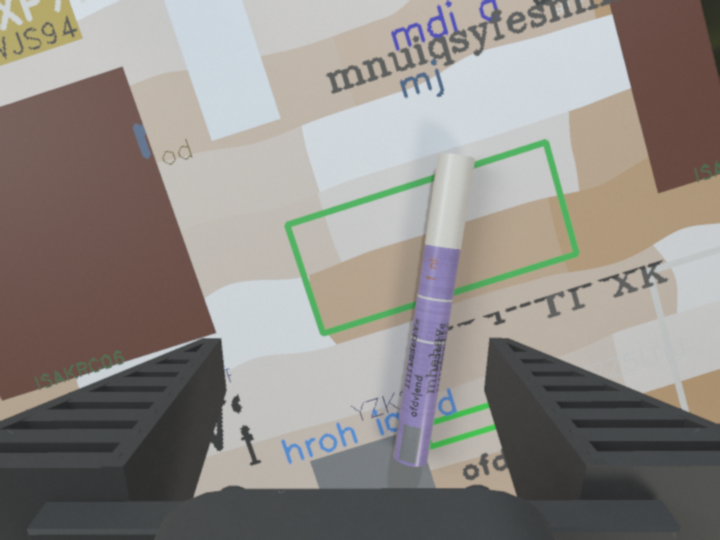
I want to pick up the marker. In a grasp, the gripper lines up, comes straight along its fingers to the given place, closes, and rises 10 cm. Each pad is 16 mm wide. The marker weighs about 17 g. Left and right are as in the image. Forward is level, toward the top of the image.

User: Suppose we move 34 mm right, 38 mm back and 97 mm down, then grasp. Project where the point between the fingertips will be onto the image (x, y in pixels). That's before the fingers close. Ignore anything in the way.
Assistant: (430, 385)

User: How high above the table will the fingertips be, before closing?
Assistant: 10 mm

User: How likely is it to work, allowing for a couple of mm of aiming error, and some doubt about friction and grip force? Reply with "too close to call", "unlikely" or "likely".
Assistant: likely
